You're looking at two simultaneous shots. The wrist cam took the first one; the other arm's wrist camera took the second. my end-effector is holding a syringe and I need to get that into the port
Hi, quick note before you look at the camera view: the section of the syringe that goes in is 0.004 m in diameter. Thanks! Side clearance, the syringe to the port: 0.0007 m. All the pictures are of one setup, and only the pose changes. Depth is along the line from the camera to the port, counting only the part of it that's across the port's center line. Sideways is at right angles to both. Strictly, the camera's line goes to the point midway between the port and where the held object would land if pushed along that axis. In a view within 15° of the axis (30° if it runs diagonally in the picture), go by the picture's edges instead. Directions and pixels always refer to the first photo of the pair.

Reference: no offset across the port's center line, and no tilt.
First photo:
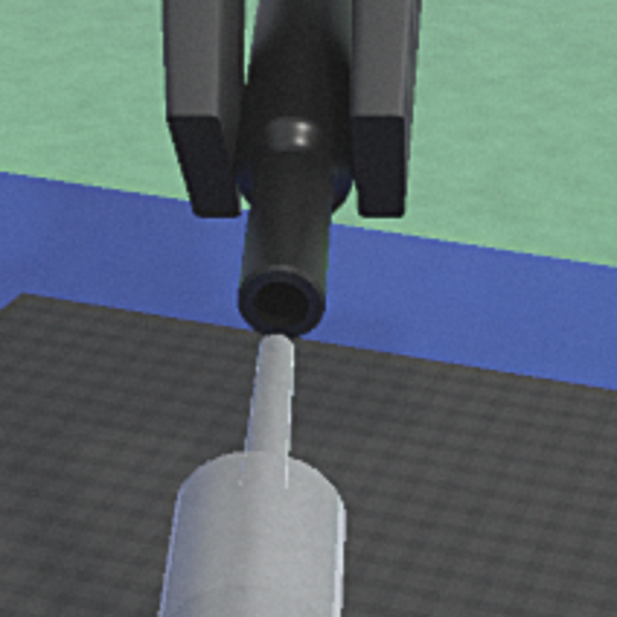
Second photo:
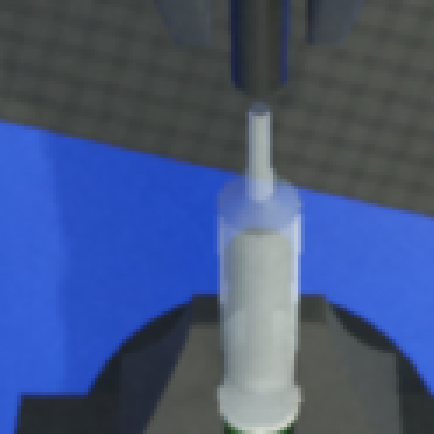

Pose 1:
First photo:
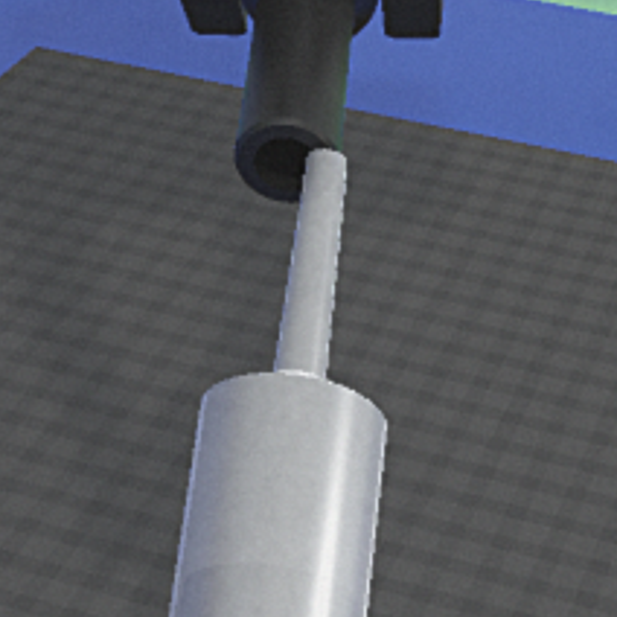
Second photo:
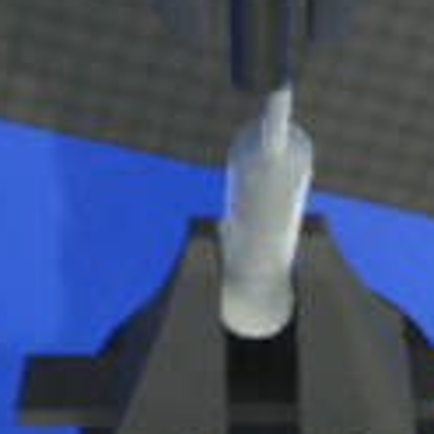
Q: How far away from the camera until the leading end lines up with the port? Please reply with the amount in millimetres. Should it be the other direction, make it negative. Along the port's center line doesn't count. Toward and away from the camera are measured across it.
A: 1.3
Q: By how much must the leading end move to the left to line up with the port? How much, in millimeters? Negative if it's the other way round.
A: 3.2
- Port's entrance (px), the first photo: [286, 164]
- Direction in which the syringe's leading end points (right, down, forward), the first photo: [0.09, -0.94, 0.33]

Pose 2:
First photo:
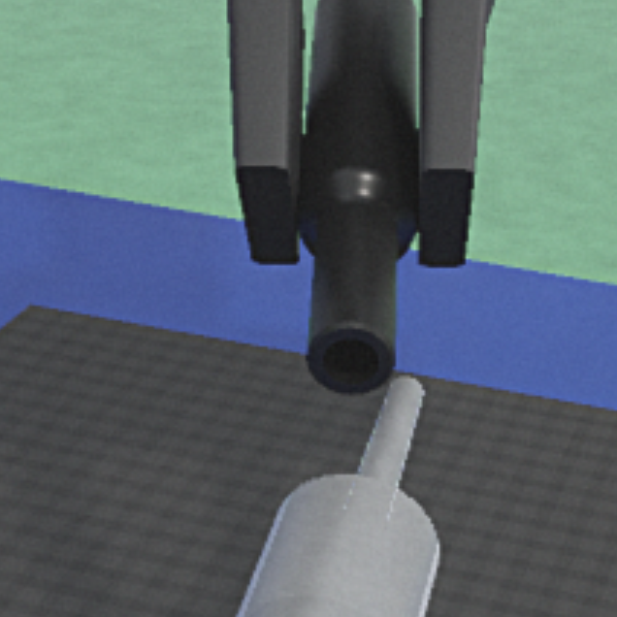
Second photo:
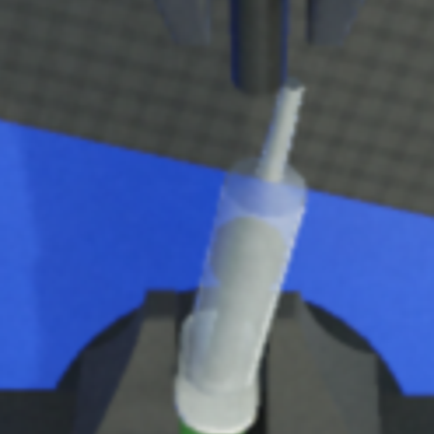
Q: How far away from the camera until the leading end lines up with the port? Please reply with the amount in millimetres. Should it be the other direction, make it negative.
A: -1.2
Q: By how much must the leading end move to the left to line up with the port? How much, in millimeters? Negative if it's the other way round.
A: 5.3
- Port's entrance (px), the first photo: [351, 361]
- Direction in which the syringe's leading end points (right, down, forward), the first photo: [0.18, -0.66, 0.73]

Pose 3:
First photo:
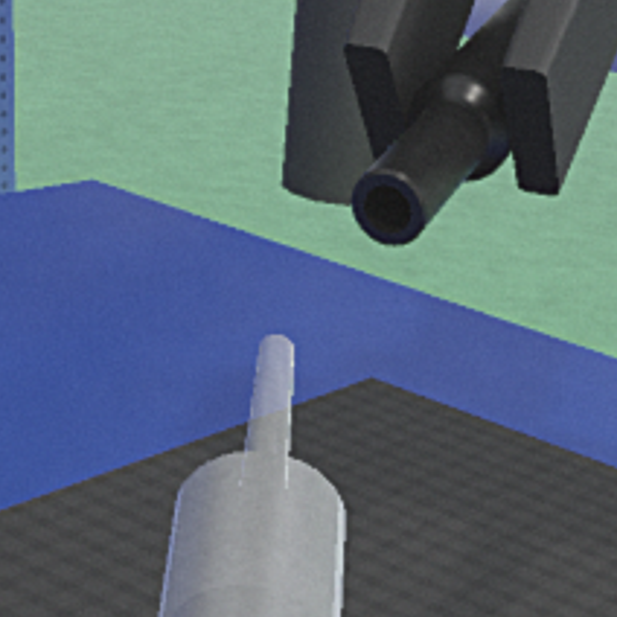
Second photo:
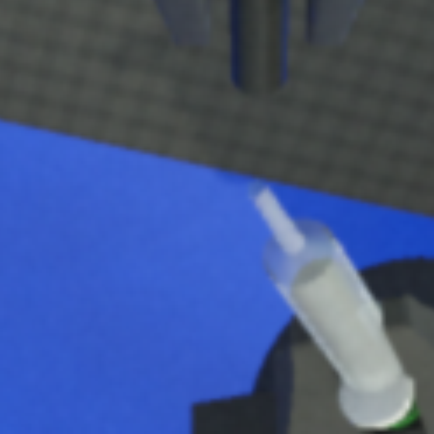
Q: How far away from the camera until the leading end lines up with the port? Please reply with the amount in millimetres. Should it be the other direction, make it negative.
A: -1.8
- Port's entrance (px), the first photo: [387, 209]
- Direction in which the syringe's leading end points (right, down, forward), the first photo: [0.00, -0.73, 0.69]

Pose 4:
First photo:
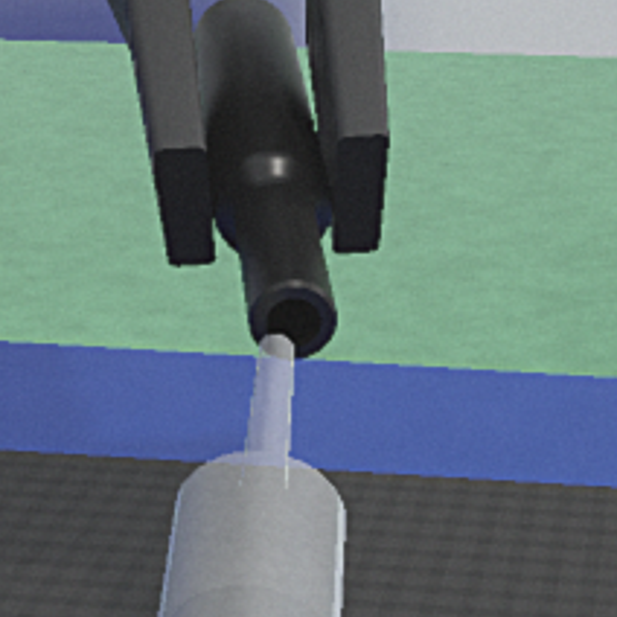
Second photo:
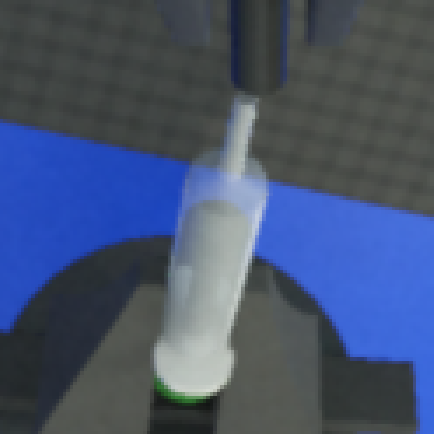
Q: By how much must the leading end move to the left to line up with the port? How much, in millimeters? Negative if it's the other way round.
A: -1.9
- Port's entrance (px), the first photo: [293, 323]
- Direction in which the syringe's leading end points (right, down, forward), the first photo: [0.00, -0.73, 0.69]
